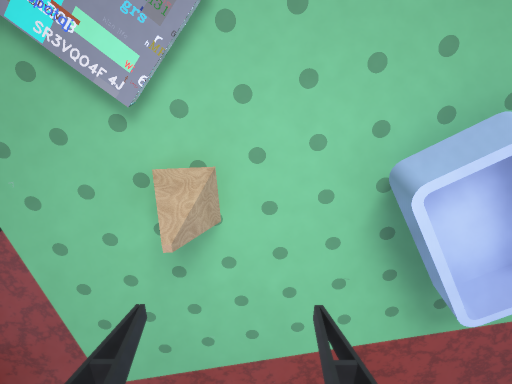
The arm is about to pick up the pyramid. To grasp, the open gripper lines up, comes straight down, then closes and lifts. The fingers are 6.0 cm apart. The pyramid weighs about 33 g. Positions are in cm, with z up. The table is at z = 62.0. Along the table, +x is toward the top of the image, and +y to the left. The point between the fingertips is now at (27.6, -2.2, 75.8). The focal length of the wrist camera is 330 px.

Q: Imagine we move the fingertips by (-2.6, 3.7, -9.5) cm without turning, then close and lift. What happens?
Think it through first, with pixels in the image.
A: Open fingertips: (137, 229) and (230, 230)
Their height above the table: 4.3 cm
Way in: clear.
The fingers overlap it by 2.4 cm from their tips.
Width at the pads: 2.0 cm
Once gripped, the pads press on it about 15° from head-on.
Weight: about 33 g
Center of mass: (183, 208), 0.3 cm horizontally from the middle of where it's gripped
The pads can hold that.
Answer: It's held firmly, and lifts cleanly.
